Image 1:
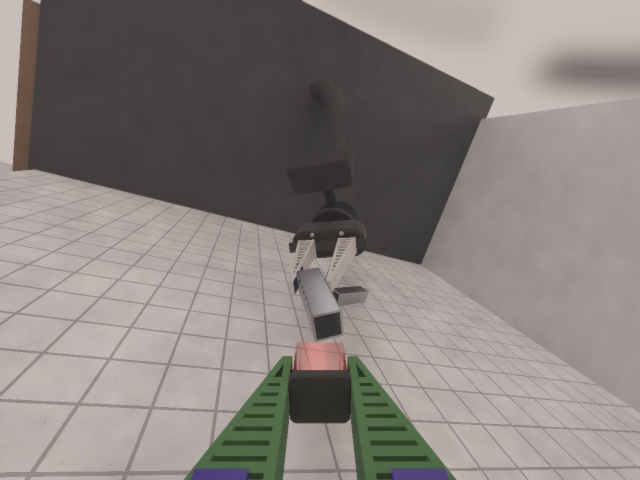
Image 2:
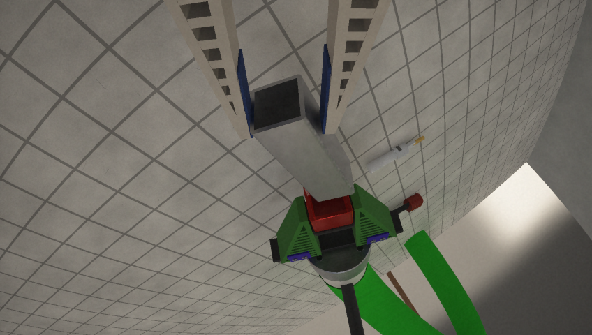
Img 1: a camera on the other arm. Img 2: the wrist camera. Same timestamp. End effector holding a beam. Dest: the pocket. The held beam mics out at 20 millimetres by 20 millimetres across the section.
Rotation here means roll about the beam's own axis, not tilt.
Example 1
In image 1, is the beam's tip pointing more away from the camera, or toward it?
Toward
